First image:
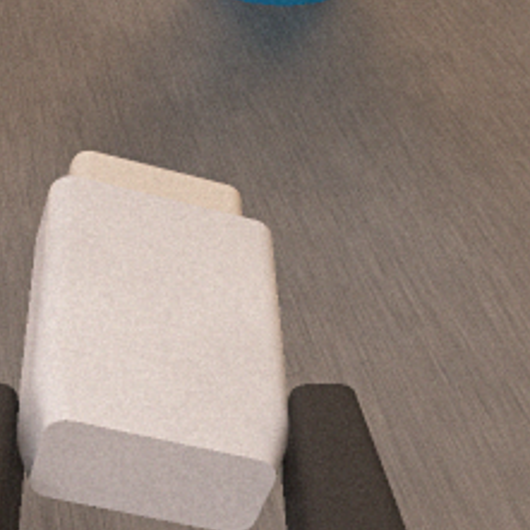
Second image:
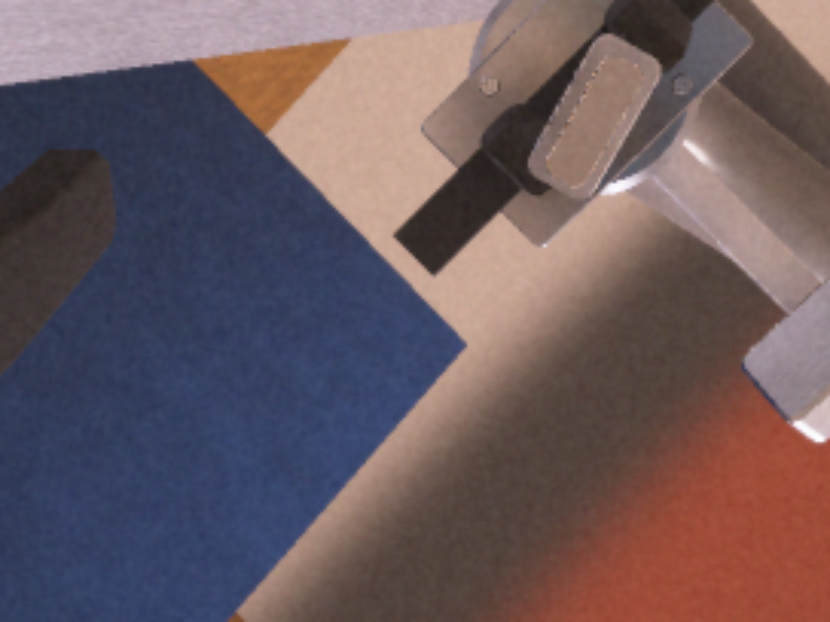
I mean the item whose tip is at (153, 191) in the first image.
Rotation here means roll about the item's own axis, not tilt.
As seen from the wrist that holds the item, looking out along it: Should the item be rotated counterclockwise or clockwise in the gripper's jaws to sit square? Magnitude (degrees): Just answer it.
16° counterclockwise
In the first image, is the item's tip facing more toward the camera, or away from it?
away
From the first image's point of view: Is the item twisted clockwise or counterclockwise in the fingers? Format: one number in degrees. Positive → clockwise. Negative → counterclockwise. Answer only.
16
